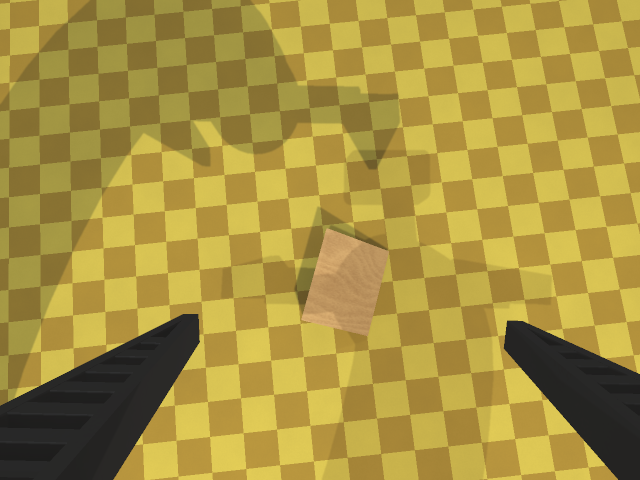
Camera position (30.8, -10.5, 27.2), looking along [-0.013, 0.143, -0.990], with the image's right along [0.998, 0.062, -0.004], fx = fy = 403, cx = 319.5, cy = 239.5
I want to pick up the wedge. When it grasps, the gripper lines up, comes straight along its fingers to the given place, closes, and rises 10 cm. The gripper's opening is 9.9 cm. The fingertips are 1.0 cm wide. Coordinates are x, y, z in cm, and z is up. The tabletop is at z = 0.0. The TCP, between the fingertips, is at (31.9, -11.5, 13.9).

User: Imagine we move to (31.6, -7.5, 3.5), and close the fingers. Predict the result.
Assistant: The fingers miss it, and close on air.

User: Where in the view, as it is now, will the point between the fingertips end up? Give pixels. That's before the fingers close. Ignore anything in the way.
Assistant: (337, 248)
